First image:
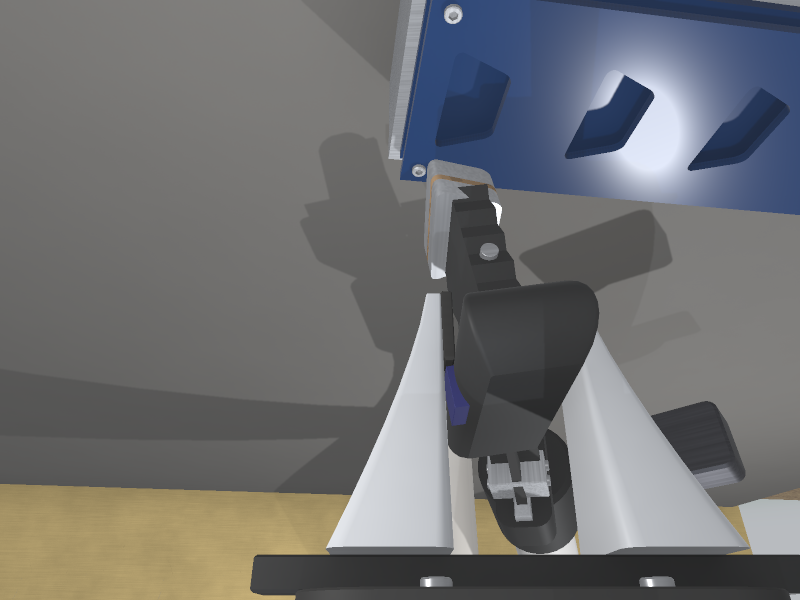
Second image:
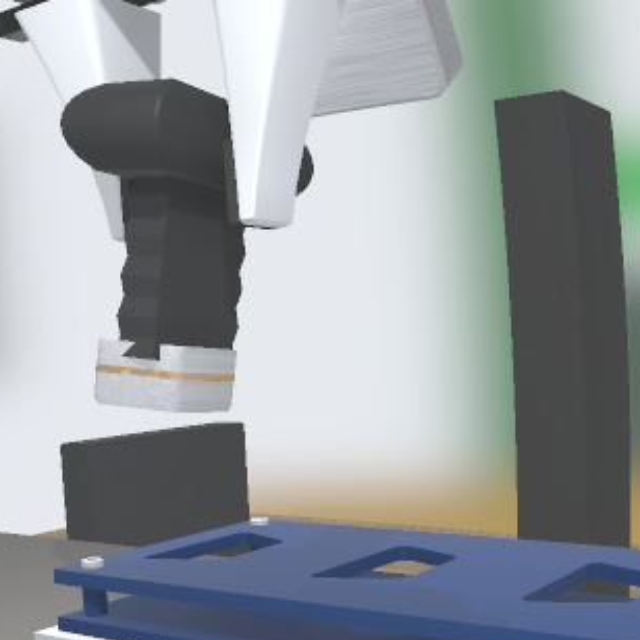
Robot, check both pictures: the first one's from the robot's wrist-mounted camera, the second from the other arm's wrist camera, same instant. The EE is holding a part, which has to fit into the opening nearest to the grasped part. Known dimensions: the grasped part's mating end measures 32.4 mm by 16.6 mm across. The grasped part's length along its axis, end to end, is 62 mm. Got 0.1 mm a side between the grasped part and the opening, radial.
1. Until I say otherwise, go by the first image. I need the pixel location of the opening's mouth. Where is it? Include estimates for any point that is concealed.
[473, 106]
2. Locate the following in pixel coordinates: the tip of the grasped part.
[455, 202]
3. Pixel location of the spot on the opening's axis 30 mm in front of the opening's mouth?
[481, 186]
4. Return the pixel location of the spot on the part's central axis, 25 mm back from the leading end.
[476, 275]
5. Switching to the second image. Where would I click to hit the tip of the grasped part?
[172, 407]
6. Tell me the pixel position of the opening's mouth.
[223, 547]
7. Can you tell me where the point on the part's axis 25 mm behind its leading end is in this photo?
[183, 283]
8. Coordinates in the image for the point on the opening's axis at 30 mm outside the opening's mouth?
[215, 402]
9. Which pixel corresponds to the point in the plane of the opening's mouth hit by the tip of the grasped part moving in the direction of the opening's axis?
[181, 551]
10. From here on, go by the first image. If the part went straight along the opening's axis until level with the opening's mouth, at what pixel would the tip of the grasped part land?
[449, 124]
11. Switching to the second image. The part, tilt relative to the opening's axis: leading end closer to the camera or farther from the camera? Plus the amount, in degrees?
1° farther
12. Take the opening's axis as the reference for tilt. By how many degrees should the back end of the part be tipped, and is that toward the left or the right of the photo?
9°, toward the left.
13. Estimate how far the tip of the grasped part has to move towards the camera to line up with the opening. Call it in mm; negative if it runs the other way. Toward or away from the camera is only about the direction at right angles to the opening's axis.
-2.1
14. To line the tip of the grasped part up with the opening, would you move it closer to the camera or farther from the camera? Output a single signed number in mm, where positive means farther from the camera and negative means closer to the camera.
2.1
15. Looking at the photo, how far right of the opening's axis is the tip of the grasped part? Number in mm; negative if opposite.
-8.8
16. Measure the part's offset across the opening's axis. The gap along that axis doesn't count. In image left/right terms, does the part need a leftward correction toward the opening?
No
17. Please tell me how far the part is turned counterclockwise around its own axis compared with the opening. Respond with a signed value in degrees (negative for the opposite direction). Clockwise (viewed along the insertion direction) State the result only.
7
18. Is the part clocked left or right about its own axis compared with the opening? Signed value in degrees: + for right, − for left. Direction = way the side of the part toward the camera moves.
7
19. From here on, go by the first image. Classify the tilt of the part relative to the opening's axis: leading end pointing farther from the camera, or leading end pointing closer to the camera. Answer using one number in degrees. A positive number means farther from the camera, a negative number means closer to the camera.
3
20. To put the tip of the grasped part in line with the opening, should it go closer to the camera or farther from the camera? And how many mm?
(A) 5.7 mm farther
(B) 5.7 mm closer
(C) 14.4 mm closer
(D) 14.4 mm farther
B
